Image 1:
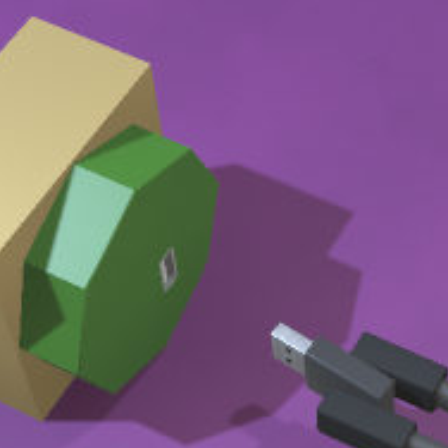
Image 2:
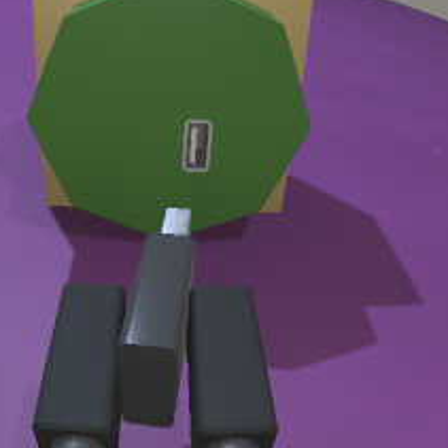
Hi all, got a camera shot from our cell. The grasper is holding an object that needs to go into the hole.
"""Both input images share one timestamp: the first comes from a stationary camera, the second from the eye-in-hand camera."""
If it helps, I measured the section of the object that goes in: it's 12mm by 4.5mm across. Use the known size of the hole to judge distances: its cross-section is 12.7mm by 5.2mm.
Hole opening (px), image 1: (168, 269)
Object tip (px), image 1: (276, 339)
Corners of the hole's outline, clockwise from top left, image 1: (171, 249), (175, 276), (166, 289), (161, 263)
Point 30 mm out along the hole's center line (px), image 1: (262, 311)
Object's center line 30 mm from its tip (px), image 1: (368, 394)
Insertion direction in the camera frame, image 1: [-0.89, -0.39, 0.25]
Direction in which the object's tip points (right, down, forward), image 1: [-0.82, -0.48, 0.32]
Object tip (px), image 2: (178, 235)
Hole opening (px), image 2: (197, 146)
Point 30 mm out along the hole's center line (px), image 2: (206, 211)
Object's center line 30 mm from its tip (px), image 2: (154, 356)
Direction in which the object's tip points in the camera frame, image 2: [0.14, -0.50, 0.86]
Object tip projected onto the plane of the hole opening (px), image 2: (174, 148)
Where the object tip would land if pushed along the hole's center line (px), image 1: (157, 286)
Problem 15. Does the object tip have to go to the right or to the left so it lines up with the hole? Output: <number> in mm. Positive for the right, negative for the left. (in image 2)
5.8
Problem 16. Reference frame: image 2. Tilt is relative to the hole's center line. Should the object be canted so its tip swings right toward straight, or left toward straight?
Left
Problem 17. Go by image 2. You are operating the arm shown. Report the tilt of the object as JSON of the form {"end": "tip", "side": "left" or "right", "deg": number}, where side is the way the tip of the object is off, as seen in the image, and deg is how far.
{"end": "tip", "side": "right", "deg": 8}
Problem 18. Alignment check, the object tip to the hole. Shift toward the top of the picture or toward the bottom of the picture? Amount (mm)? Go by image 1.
Up, 5.3 mm
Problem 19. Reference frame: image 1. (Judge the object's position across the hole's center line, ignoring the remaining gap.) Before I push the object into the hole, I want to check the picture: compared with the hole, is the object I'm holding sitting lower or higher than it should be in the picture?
lower
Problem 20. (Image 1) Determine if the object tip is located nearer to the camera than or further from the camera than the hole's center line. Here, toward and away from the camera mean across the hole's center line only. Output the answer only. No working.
Nearer
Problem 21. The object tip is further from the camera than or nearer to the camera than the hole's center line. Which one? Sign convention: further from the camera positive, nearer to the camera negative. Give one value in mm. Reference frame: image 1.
-2.2
